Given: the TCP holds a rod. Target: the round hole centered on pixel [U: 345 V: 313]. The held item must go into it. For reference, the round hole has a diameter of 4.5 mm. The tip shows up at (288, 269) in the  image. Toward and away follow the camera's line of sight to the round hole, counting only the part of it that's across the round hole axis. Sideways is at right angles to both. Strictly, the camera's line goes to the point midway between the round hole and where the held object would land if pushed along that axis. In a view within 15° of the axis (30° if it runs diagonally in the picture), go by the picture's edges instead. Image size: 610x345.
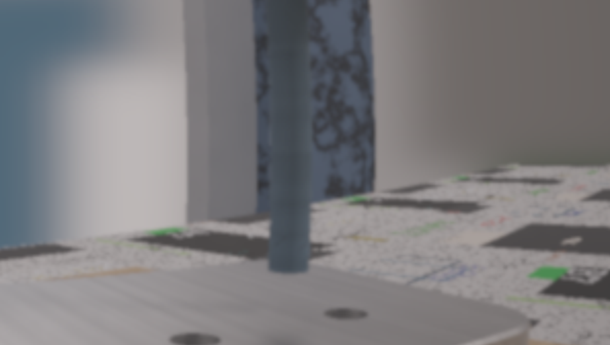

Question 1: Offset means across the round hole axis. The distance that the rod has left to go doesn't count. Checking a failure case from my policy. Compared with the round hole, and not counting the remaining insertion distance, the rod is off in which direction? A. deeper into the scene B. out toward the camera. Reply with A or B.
A
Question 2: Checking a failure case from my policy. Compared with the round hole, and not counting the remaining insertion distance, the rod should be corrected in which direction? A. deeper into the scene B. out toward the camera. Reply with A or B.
B
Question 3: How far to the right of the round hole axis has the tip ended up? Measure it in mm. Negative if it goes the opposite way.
-6.0
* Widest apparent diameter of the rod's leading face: 41 px
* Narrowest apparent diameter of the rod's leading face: 8 px
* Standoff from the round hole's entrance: 3.7 mm
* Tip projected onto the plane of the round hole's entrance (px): (286, 308)
